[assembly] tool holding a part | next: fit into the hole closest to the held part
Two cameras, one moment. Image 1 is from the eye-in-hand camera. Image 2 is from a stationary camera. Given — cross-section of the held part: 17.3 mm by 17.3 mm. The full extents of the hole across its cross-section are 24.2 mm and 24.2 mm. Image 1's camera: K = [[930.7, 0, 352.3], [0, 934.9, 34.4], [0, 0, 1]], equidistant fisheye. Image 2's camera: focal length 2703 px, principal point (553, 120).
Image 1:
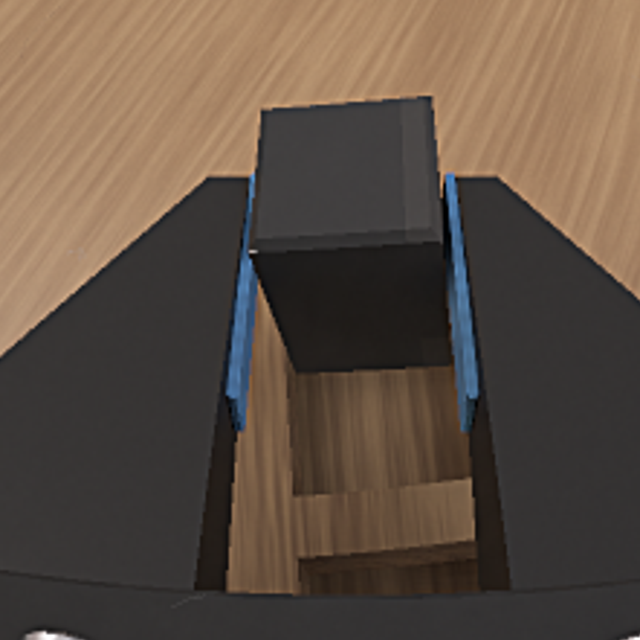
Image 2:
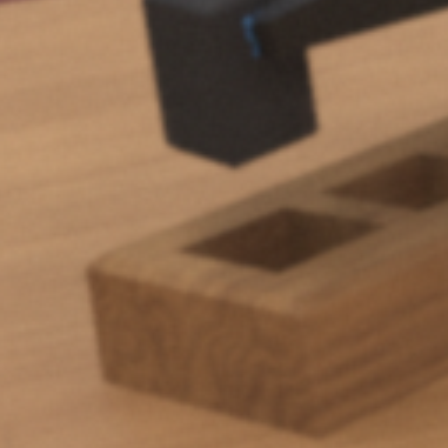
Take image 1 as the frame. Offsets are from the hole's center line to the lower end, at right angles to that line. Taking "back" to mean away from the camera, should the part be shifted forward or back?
forward
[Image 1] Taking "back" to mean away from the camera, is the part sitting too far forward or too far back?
too far back
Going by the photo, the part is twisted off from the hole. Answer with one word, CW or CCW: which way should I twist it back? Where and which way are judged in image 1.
CCW
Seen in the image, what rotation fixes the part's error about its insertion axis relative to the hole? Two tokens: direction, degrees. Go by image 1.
anticlockwise 5
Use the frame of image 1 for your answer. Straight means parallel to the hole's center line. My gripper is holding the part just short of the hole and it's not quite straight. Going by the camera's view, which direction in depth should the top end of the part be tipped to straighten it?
Toward the camera
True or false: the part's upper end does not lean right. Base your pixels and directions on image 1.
true
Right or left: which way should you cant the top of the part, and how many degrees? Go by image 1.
Right, 4 degrees
